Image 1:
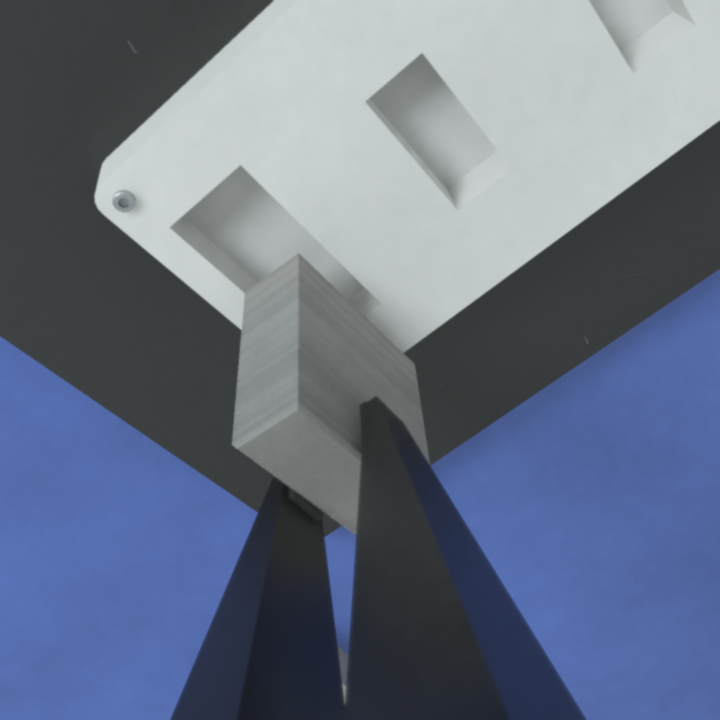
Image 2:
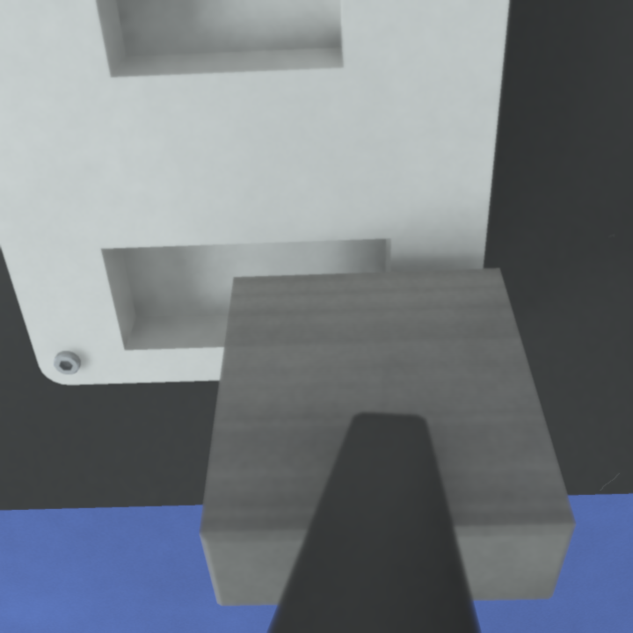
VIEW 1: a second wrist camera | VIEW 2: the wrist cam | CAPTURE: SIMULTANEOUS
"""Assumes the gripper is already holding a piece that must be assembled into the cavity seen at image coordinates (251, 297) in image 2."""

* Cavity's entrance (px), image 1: (280, 267)
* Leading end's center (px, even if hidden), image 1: (333, 327)
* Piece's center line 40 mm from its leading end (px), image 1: (338, 453)
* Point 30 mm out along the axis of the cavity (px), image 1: (291, 345)
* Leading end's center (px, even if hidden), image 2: (365, 307)
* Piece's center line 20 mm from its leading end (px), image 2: (372, 396)
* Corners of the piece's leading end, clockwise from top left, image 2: (239, 277), (493, 269), (483, 335), (248, 342)
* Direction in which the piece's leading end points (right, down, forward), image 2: [0.00, -0.66, 0.75]
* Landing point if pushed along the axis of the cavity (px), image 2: (364, 299)
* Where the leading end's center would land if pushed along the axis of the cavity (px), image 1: (332, 321)

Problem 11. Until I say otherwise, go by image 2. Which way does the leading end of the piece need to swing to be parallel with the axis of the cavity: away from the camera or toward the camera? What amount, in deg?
Away, 7°

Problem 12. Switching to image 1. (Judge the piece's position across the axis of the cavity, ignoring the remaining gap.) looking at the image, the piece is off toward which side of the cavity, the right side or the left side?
the right side

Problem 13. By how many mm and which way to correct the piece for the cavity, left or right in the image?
9 mm left
